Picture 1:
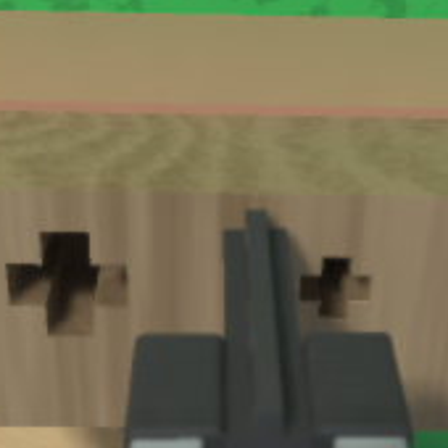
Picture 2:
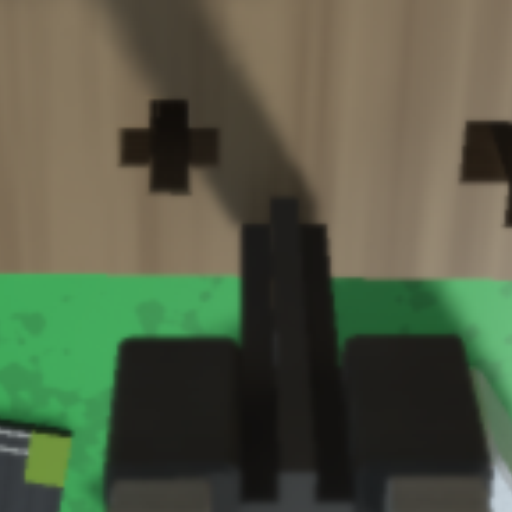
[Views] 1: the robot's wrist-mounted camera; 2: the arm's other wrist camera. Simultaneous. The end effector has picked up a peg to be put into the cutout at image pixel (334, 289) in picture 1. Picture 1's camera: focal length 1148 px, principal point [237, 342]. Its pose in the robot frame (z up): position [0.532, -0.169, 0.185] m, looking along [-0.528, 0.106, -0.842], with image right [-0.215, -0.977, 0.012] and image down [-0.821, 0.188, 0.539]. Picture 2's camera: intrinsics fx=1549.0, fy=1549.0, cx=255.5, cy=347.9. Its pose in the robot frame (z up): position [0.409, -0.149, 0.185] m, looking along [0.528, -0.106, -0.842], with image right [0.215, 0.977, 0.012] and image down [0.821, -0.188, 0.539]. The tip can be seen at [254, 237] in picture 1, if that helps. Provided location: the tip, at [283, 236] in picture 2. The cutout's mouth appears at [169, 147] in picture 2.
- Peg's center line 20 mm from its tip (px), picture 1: [261, 330]
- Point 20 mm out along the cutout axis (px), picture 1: [350, 384]
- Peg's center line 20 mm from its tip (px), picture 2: [289, 360]
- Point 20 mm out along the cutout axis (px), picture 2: [159, 264]
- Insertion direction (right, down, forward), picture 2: [-0.01, -0.54, 0.84]
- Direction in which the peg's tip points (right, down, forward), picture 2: [-0.01, -0.53, 0.85]
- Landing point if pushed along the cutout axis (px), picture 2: [283, 228]
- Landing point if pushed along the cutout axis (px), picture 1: [254, 231]

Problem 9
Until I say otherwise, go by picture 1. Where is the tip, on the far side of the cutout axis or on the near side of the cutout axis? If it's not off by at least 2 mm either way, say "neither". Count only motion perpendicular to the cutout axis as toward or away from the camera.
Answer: Near side

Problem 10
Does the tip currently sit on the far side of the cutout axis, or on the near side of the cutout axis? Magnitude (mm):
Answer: Near side, 8.9 mm
